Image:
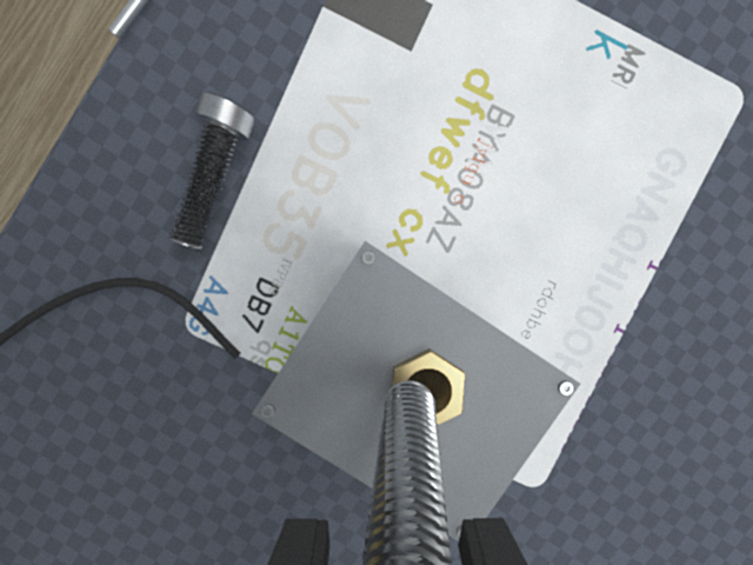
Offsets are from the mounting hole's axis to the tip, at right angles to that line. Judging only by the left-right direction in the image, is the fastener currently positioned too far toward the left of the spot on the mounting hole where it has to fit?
Yes
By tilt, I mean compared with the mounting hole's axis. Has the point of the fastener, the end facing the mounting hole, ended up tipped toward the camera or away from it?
Toward the camera
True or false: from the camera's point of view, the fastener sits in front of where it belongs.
True
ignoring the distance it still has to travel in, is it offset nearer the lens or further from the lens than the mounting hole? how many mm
nearer the lens, 4.6 mm
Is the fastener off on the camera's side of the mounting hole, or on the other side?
the camera's side
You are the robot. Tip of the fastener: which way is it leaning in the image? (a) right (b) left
a
